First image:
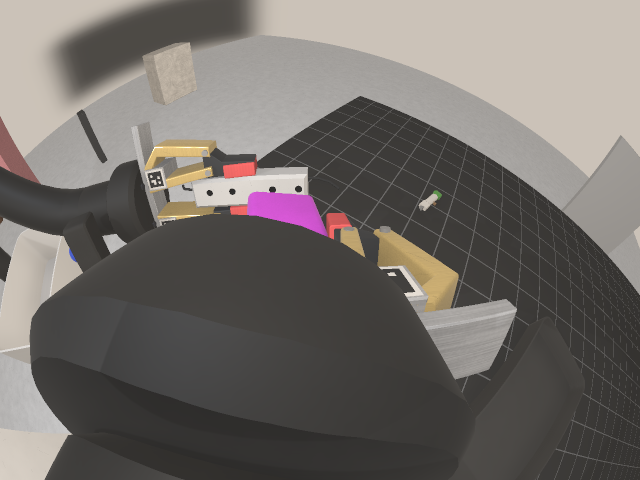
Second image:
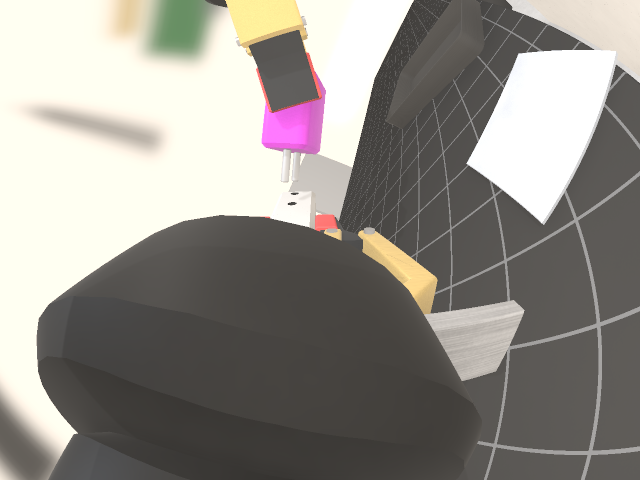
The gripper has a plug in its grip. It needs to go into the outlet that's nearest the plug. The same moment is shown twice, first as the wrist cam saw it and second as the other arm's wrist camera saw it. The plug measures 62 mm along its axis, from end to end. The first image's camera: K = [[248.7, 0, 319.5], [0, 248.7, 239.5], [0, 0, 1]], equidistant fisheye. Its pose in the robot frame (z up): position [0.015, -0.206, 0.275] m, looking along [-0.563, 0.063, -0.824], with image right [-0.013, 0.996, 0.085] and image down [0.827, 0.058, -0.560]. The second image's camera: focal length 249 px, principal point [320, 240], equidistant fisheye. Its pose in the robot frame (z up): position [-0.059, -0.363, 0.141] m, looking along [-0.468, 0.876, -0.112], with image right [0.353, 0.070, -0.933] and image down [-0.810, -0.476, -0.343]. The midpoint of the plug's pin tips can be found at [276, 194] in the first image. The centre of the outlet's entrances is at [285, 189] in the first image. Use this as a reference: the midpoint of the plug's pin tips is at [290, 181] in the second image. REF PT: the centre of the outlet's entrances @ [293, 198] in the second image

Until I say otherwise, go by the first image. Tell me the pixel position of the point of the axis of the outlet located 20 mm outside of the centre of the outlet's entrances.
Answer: [282, 200]

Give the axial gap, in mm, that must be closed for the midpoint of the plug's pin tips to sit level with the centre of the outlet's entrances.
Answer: 11.9 mm

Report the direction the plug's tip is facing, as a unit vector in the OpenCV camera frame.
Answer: [-0.23, -0.64, 0.74]

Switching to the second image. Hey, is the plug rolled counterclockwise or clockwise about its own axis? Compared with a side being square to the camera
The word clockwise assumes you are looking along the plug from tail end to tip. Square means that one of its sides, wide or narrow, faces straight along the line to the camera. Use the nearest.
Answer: Clockwise

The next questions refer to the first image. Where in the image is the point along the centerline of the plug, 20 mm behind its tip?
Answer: [279, 210]

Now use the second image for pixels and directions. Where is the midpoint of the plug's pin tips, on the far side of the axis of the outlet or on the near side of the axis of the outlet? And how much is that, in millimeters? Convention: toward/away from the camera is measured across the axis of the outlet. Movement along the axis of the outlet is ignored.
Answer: Near side, 4.7 mm

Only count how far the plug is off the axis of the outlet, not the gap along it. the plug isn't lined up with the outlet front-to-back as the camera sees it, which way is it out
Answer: forward, toward the camera

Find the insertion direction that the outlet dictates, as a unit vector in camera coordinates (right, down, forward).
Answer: [0.02, 0.88, 0.48]

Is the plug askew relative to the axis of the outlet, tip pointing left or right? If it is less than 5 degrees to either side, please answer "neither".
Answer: Left

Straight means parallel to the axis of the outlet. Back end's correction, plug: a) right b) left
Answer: b

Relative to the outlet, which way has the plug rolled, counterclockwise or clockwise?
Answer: Clockwise

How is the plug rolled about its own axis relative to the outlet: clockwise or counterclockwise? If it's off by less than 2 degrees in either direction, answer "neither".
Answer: Clockwise

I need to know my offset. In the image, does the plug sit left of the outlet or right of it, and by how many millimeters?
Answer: Left of it, 1.4 mm

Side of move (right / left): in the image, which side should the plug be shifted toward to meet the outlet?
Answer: Right

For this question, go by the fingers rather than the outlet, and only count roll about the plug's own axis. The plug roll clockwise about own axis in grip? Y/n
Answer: Yes

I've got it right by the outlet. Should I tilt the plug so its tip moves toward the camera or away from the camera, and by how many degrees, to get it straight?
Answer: Tip away from the camera, 11.6°

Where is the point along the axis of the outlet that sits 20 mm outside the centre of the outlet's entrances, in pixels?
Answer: [291, 166]

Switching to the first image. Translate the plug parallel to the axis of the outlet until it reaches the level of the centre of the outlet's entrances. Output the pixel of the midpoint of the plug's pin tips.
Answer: [278, 188]

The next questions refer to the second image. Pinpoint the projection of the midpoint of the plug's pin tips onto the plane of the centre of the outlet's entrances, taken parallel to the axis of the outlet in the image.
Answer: [291, 200]

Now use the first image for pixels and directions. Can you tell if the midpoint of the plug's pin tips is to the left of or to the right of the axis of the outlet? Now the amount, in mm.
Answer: Left, 4.8 mm

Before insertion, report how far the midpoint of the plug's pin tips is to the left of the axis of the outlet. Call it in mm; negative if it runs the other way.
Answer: 4.8
